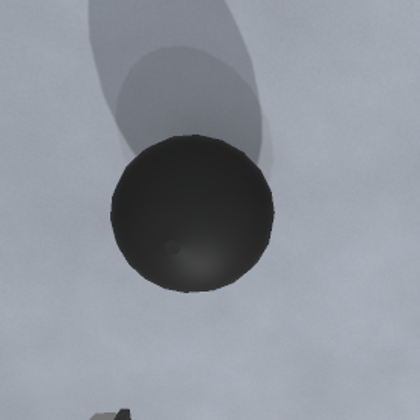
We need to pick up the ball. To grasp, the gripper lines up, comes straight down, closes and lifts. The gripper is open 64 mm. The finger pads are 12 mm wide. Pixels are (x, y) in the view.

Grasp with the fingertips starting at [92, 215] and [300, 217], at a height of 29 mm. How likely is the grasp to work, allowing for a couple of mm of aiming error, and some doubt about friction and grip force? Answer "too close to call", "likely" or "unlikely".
likely
